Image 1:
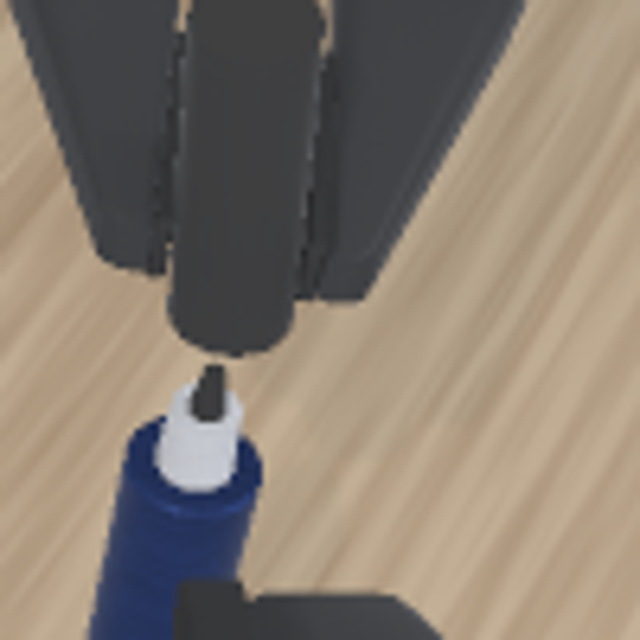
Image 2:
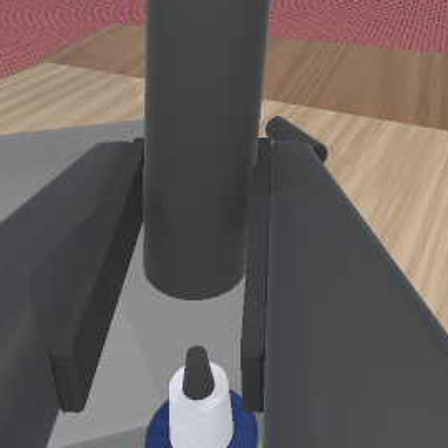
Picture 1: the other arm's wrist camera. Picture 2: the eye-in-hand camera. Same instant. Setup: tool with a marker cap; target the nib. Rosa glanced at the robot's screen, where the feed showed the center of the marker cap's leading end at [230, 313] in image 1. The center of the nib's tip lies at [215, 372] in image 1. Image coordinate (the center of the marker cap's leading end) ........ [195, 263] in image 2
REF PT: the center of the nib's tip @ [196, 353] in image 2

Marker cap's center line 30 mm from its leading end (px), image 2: [207, 27]
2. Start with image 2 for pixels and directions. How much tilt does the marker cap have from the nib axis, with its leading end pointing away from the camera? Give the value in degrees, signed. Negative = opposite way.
+1
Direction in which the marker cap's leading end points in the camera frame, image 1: [0.05, 0.74, 0.67]
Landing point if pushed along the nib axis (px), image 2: [200, 334]
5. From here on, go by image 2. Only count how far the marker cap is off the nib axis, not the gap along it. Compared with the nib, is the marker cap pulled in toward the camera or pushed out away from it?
Pushed out
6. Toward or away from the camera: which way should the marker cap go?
Toward the camera
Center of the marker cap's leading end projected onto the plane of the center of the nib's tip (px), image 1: [212, 393]
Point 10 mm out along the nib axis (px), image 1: [231, 301]
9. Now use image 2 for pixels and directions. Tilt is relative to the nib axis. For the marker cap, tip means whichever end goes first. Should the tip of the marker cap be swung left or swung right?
It should be swung right.
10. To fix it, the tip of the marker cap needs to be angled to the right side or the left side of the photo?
It needs to be angled to the right side.
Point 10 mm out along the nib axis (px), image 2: [191, 289]
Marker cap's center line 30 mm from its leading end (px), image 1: [252, 71]
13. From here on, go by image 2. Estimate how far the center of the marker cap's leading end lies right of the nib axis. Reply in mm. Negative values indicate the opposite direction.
+0.6
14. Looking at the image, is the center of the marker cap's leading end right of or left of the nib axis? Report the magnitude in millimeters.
Right, 0.6 mm
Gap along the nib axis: 11.1 mm
